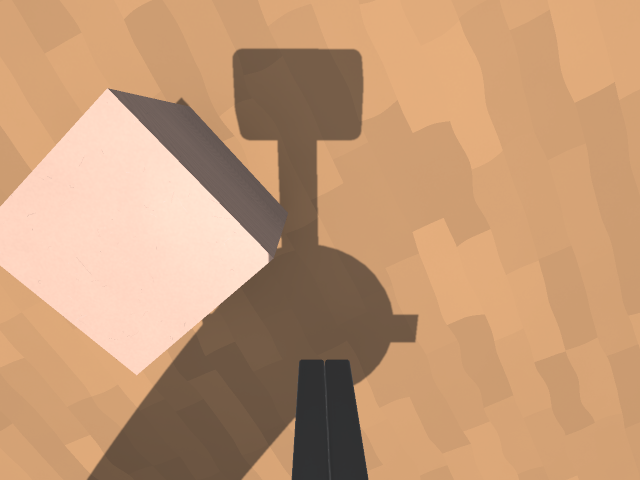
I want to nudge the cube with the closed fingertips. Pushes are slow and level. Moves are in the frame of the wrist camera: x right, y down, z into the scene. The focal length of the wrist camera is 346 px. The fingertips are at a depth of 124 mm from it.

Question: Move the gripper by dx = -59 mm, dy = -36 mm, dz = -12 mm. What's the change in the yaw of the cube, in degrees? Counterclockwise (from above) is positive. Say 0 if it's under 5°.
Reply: -35

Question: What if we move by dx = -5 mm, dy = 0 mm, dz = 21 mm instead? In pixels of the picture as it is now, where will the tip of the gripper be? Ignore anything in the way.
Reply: (311, 363)

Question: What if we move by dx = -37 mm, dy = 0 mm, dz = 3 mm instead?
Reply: (221, 381)

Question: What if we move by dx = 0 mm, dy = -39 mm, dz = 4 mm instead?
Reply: (323, 272)

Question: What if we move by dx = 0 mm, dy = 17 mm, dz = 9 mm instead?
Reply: (323, 418)

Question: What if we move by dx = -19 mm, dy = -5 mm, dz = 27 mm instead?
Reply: (279, 346)

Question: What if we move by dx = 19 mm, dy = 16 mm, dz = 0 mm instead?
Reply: (375, 428)
